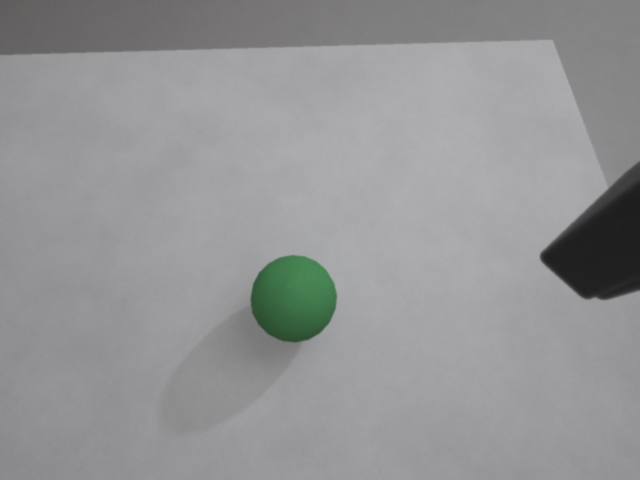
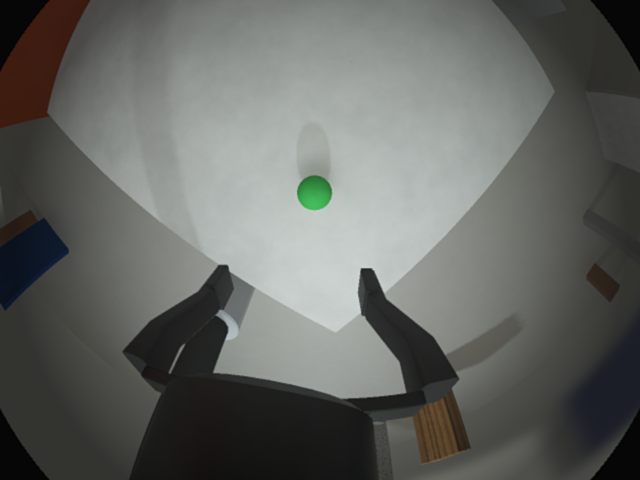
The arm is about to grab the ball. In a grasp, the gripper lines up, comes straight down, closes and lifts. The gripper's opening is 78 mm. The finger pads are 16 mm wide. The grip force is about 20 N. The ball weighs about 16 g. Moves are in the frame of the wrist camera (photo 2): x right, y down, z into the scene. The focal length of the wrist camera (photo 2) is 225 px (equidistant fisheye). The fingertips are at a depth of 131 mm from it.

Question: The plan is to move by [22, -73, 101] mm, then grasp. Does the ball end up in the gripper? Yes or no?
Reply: Yes

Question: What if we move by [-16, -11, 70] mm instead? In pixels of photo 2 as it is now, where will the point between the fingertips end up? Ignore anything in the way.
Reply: [284, 253]

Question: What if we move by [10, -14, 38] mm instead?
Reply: [312, 253]

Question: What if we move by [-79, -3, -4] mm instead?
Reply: [176, 270]

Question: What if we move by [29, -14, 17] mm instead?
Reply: [339, 254]

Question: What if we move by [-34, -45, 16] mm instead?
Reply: [246, 209]

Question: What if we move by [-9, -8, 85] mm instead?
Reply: [293, 256]

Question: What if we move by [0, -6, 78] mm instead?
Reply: [302, 258]

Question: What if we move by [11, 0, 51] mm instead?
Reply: [314, 269]
